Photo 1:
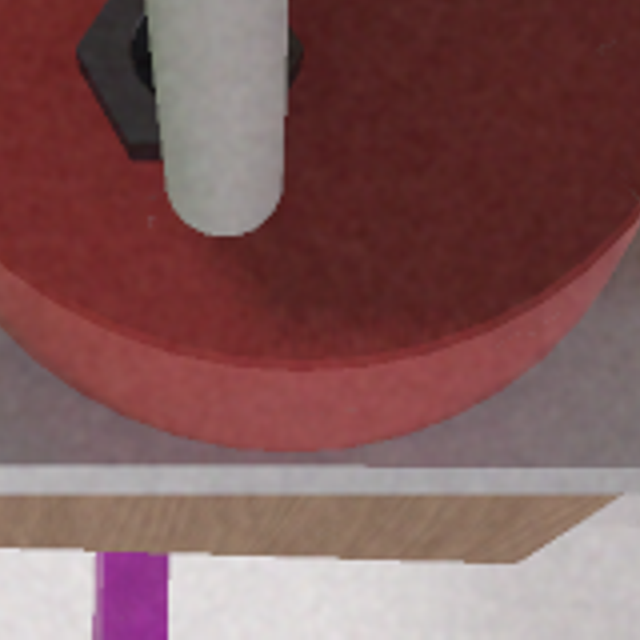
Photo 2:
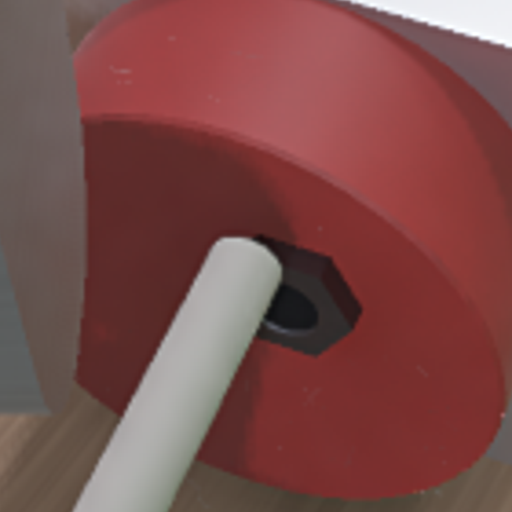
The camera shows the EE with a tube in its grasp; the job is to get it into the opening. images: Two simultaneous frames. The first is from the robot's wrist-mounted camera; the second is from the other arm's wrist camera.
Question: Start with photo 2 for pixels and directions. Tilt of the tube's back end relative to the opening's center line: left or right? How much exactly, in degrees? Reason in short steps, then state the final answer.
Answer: Leading end at (247, 263)
30 mm back along its center line: (151, 450)
If it were straight, that would be at (147, 447)
The difference has a component of 4.9 px right
At about 8.56 px/mm, that's 4.9 / 8.56 = 0.6 mm
Its back end leans asin(0.6 / 30) = 1° that way, so its leading end points left
=> Right, 1 degree
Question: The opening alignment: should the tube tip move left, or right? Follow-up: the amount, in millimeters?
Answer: Right, 6.8 mm
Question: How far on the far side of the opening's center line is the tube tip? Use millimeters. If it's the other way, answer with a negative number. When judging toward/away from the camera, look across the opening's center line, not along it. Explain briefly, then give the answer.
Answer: Photo 2: leading end at (247, 263), opening at (282, 307)
Photo 1: leading end at (224, 178), opening at (189, 47)
Let g be the gap along the axis, d the offset away from photo 2's camera, and s the offset to the right in photo 2
s ≈ -6.8 mm
In photo 2 it looks -3.0 mm out along the axis: 0.82 g + 0.57 d + 0.01 s = -3.0
In photo 1 it looks -10.5 mm out along the axis: 0.43 g + 0.86 d + 0.28 s = -10.5
Solving: g = 5.2 mm, d = -12.6 mm
=> -12.6
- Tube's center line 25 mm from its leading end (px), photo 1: (218, 39)
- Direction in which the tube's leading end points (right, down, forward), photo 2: [0.35, -0.74, 0.58]
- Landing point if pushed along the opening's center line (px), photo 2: (262, 235)
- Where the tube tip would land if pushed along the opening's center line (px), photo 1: (224, 201)
